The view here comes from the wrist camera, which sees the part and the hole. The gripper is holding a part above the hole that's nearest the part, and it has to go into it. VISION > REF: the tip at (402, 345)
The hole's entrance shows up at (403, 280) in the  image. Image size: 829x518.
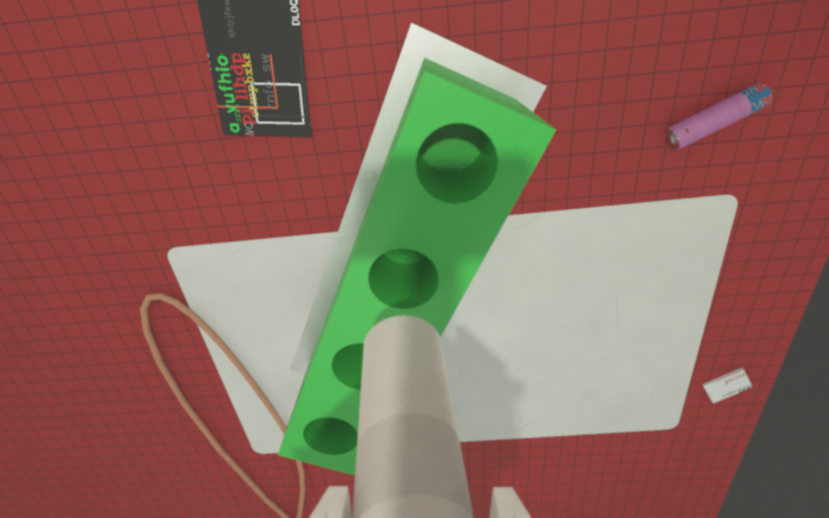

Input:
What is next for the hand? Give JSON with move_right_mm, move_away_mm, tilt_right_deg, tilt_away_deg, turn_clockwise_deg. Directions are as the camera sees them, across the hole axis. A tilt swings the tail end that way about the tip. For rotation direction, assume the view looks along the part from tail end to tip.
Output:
{"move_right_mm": -1.4, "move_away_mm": -10.4, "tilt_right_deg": -5, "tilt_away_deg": 0, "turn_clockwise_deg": 0}
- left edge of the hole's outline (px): (368, 277)
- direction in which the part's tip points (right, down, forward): [-0.06, -0.48, 0.87]
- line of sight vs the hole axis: 31°
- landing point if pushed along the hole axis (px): (405, 302)
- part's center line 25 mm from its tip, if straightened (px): (399, 401)
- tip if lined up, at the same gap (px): (400, 320)
